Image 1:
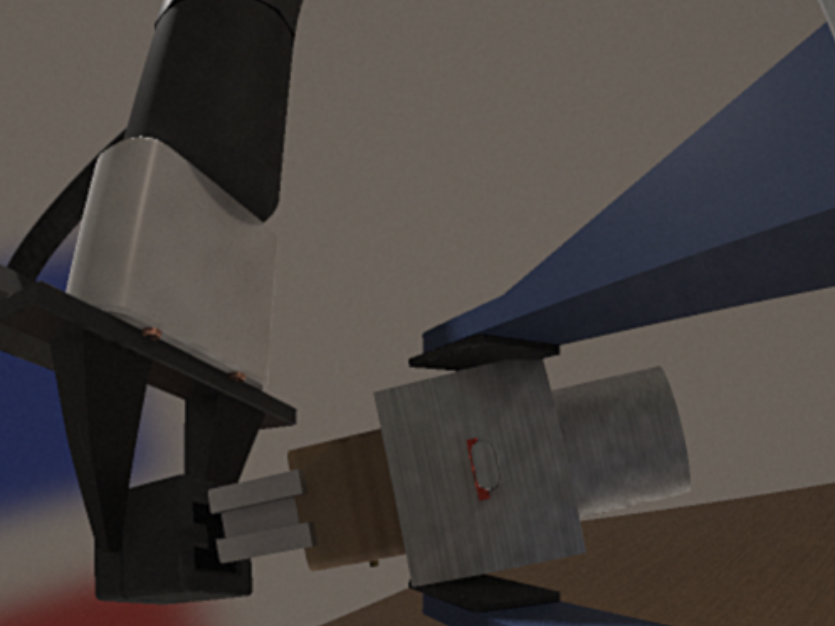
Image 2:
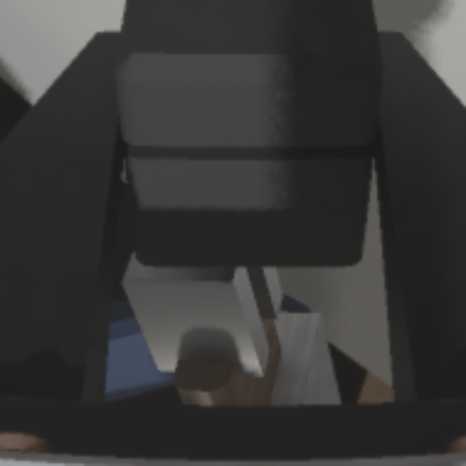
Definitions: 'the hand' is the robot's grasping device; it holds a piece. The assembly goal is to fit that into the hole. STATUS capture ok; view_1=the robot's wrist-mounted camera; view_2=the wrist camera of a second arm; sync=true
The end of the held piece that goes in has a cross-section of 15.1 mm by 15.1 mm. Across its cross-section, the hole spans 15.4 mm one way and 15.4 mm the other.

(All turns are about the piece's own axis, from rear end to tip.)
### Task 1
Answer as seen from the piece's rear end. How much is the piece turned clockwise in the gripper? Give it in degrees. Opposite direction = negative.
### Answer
3

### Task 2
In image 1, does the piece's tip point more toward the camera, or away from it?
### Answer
away
